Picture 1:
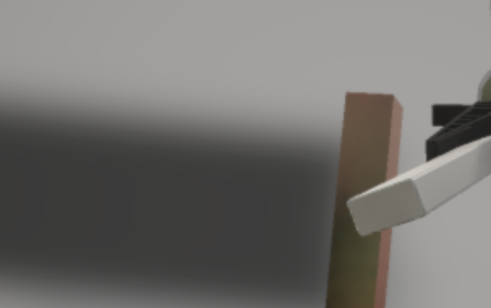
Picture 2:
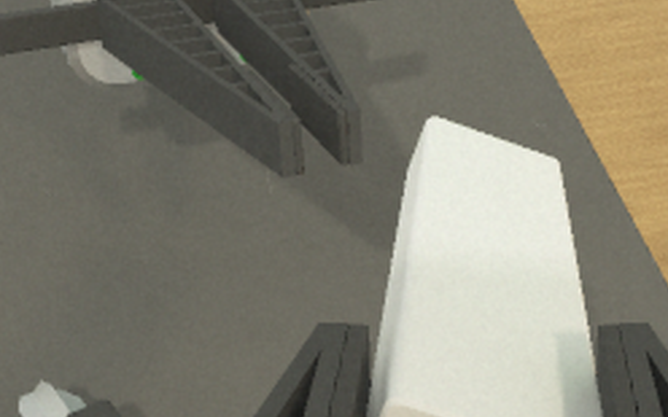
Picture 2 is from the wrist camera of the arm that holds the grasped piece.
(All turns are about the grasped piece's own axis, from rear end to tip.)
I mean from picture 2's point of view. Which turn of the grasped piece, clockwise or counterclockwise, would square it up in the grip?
counterclockwise
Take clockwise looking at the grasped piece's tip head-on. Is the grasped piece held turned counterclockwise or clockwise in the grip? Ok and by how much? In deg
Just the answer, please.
counterclockwise, 20.3°
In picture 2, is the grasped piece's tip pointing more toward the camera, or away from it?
away
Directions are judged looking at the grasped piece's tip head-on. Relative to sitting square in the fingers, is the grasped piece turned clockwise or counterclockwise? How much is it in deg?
counterclockwise, 20.3°
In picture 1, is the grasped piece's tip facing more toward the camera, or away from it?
toward
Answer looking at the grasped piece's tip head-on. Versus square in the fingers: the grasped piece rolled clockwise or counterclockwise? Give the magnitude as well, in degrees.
counterclockwise, 20.3°
